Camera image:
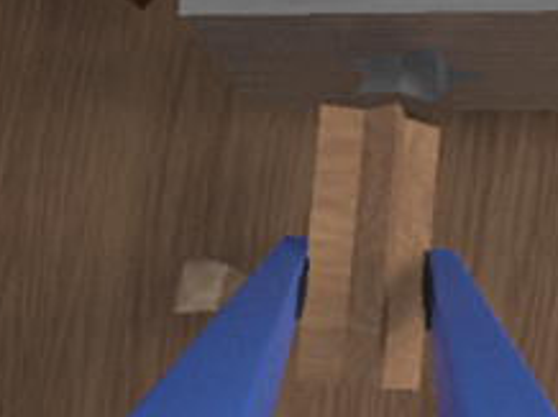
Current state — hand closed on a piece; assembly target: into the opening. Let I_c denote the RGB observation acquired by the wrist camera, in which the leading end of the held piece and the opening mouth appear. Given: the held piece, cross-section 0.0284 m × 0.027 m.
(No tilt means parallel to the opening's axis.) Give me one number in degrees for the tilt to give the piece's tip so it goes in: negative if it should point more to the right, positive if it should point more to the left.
+3°
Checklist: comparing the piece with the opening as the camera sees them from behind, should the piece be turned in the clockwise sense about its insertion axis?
No
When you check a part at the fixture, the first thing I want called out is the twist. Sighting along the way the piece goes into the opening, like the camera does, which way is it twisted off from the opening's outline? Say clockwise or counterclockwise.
clockwise
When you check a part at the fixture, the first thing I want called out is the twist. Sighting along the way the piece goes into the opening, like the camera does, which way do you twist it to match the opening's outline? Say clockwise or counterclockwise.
counterclockwise
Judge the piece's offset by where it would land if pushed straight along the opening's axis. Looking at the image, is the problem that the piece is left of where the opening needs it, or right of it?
It's left of it.
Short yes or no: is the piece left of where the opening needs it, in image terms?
Yes
